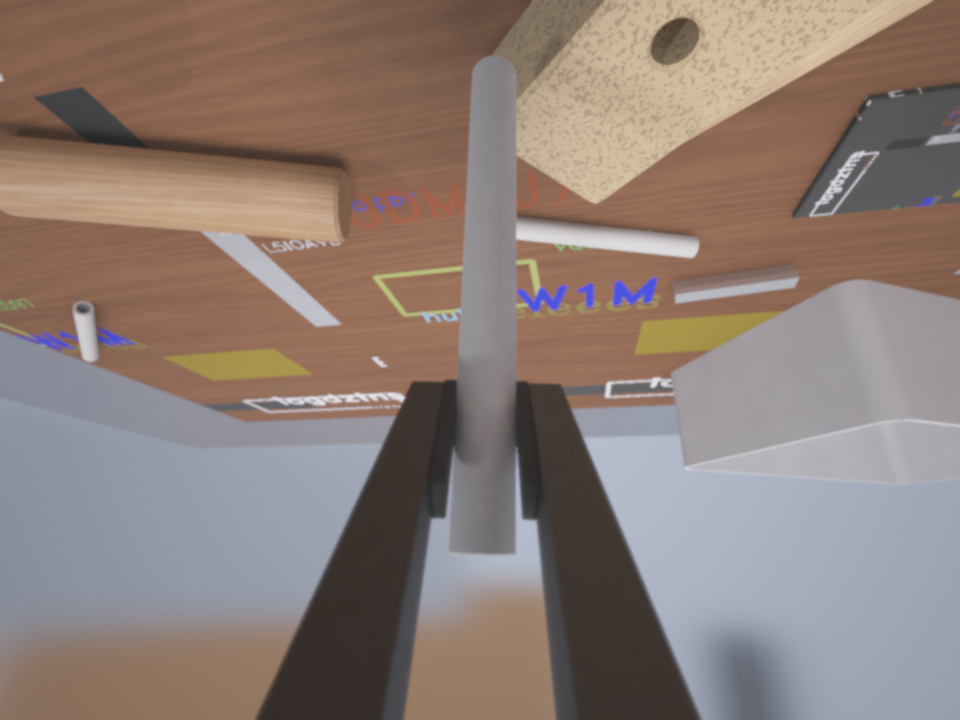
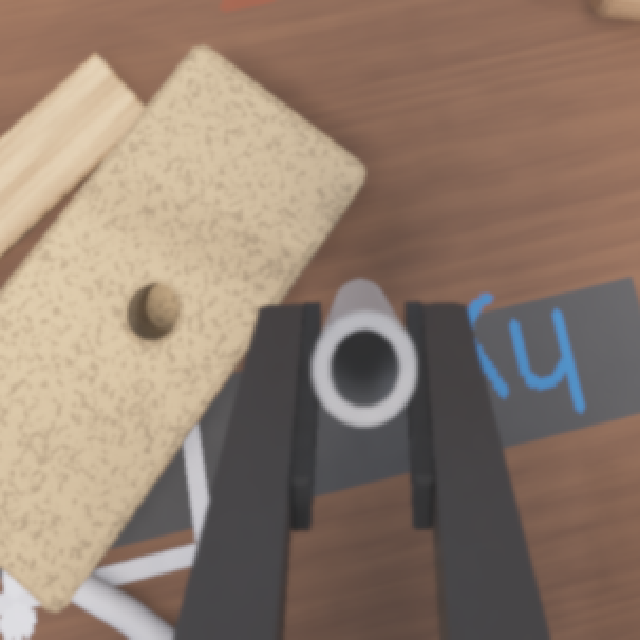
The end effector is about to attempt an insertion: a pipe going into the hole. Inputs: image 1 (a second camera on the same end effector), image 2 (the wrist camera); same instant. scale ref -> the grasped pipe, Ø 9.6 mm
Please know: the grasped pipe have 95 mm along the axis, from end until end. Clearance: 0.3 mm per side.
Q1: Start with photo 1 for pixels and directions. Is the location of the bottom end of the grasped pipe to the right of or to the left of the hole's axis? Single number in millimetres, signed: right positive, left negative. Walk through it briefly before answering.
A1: Tip at [494, 77], hole at [675, 45]
Gap along the axis ≈ 9.4 mm
Pushed straight in, it lands at [494, 48]
Its miss has a component of 182.6 px left
Scale that way ≈ 4.75 px/mm
Offset = 182.6 / 4.75 = 38.4 mm
So: -38.4

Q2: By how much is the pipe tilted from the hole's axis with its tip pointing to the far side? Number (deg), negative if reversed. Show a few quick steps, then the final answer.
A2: If it were straight, the pipe would be seen about 36° from end-on
It's seen about 37° from end-on
Its rear end leans 37 - 36 = 1° to the far side, so its tip points to the near side
So: -1

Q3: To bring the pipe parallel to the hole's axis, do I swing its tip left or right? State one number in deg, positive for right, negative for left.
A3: -1
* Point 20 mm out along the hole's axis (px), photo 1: [689, 110]
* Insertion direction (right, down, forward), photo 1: [0.02, -0.92, 0.38]
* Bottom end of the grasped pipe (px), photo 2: [359, 307]
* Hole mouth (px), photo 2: [151, 312]
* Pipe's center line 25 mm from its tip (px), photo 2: [360, 316]
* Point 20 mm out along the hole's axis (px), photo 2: [127, 324]
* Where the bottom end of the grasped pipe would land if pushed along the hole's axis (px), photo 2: [360, 302]

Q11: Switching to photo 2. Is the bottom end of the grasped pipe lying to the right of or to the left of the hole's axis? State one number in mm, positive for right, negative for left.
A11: 39.8

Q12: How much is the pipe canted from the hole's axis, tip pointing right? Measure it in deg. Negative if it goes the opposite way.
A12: 0

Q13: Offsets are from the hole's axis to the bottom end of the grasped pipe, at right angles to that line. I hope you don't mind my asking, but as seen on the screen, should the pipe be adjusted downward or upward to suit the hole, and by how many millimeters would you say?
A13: Downward, 1.6 mm

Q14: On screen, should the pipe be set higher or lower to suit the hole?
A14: lower
